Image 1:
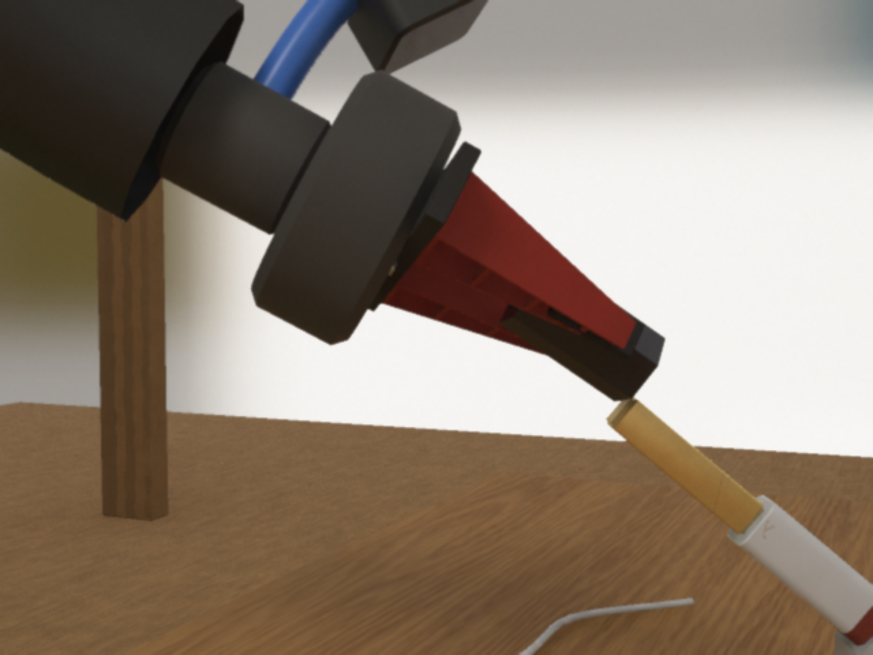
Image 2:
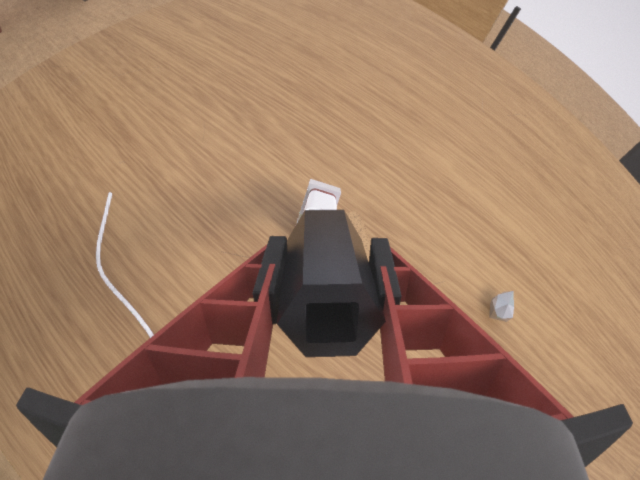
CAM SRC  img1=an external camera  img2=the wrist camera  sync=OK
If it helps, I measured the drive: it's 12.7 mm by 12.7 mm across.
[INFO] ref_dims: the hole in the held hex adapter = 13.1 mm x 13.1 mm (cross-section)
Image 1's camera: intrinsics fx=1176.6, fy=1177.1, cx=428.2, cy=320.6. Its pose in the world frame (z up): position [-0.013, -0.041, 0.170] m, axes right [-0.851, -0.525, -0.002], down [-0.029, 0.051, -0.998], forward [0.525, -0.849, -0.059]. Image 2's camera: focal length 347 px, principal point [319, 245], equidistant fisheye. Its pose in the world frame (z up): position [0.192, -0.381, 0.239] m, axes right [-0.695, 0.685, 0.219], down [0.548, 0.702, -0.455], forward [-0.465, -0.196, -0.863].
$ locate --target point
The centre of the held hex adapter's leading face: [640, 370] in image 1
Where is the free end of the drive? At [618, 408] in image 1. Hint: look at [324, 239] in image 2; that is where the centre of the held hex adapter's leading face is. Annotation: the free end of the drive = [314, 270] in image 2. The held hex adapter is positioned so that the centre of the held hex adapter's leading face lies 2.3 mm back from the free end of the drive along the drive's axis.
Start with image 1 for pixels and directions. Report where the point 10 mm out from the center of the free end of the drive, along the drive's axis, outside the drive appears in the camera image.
[595, 389]

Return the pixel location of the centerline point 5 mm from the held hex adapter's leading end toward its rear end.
[628, 362]

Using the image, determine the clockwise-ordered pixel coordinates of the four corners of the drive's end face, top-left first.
[625, 394], [631, 398], [610, 423], [605, 418]

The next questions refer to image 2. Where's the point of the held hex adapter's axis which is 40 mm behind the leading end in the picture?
[330, 305]

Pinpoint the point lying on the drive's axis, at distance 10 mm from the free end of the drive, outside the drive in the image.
[313, 282]

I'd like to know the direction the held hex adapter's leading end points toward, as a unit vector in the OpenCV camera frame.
[-0.03, -0.46, 0.89]

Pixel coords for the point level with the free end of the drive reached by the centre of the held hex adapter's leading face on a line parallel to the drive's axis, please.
[324, 237]

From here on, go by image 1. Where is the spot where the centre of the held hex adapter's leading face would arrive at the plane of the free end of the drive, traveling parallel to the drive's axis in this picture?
[646, 375]

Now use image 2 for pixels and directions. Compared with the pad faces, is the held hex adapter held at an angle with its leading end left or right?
left

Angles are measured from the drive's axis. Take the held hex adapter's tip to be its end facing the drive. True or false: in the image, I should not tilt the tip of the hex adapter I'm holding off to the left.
True

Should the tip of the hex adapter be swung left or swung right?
It should be swung right.

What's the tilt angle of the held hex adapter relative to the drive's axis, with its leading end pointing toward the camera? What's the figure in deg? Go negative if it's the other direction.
6

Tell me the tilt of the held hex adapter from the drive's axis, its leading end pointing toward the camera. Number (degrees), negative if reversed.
6

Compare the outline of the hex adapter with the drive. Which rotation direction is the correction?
Clockwise

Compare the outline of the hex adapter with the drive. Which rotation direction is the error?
Counterclockwise

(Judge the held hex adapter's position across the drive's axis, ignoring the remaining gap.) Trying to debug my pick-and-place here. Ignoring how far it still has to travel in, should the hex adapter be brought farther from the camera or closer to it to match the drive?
Farther

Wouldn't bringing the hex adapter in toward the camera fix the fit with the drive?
No
